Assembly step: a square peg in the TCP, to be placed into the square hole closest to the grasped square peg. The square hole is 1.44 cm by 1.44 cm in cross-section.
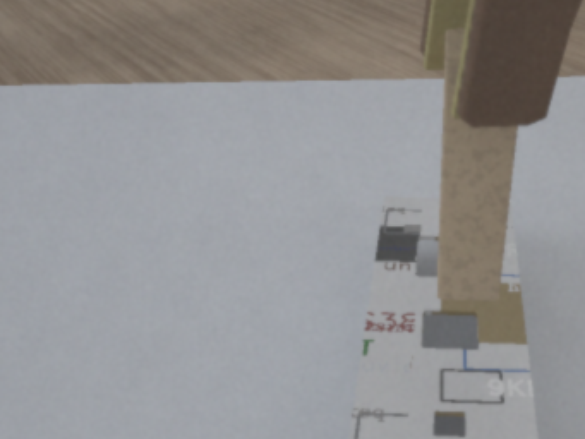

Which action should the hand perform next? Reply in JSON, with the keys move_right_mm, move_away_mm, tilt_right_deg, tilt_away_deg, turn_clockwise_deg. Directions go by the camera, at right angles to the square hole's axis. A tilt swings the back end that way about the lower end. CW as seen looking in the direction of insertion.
{"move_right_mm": -3.4, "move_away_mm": 4.9, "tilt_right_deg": 0, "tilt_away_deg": 0, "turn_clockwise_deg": 0}

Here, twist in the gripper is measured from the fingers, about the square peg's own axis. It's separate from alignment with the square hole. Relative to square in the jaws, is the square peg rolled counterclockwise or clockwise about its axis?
clockwise
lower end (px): [467, 281]
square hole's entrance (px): [450, 328]
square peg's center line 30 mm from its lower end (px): [475, 166]
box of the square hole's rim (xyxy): [421, 309, 479, 349]
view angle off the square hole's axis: 48°
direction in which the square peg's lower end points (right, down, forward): [-0.03, 0.76, 0.66]
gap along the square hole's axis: 19.5 mm
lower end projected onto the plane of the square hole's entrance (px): [463, 342]
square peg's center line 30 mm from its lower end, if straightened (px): [475, 166]
